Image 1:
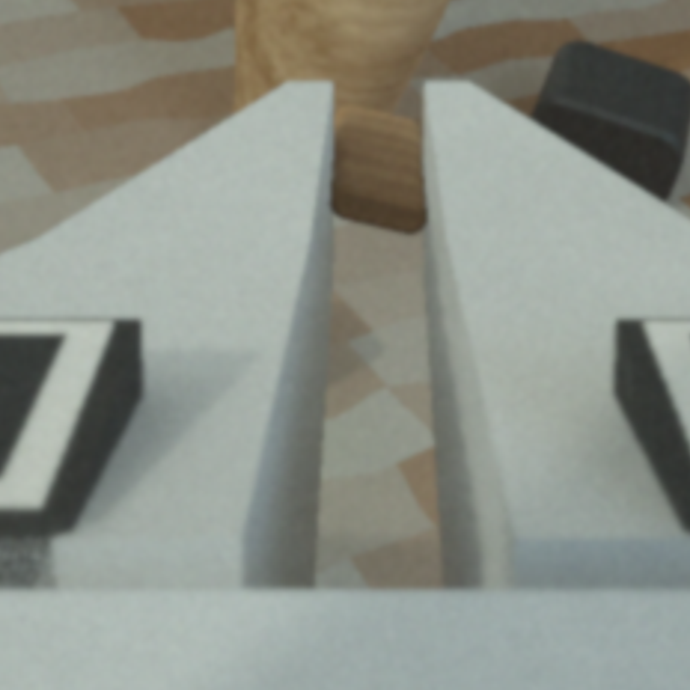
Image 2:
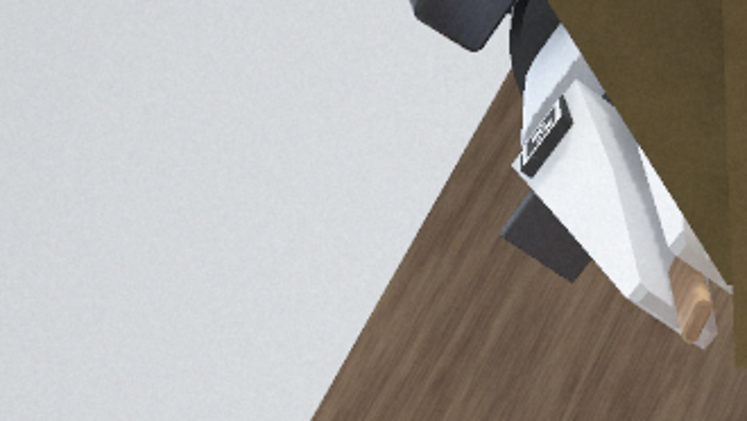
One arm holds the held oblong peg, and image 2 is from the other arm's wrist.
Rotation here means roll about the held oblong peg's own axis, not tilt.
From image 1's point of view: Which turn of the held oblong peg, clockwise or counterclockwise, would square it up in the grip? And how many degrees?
14° counterclockwise
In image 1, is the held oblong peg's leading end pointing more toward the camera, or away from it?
away
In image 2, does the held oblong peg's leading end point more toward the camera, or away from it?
toward
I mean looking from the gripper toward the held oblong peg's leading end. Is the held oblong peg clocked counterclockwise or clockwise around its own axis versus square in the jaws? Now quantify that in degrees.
14° clockwise
